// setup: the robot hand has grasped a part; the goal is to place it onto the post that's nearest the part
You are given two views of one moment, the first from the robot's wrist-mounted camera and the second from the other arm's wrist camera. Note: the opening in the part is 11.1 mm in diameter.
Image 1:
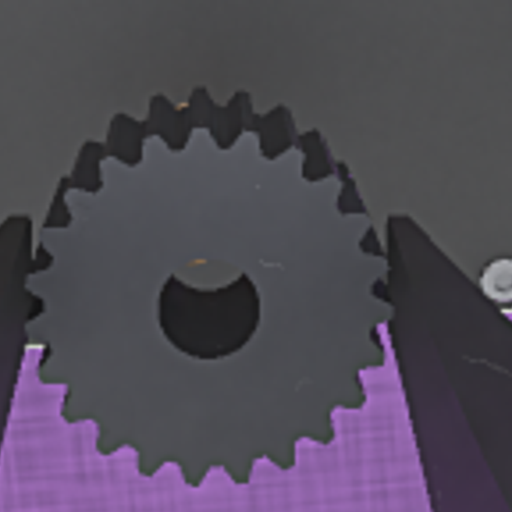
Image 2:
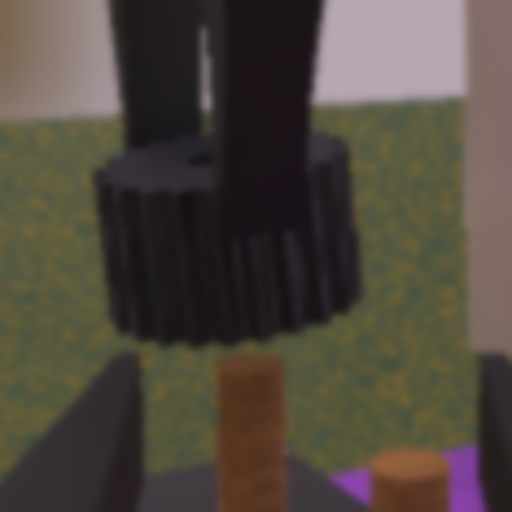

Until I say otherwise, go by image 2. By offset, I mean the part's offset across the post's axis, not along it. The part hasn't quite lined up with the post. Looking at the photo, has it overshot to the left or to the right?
It has overshot to the left.
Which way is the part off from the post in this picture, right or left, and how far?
Left, 1.7 mm
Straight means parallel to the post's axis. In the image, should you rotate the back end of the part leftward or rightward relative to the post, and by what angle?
Rightward, 6°
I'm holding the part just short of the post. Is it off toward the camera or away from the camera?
It's off away from the camera.
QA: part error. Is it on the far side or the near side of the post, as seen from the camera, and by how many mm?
Far side, 2.2 mm
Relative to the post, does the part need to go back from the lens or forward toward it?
Forward toward the lens, 2.2 mm.
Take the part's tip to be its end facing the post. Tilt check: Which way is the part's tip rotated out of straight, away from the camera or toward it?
The tip is rotated 2° away from the camera.
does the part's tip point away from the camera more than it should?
yes
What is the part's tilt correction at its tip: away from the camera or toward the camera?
The tip needs 2° toward the camera.
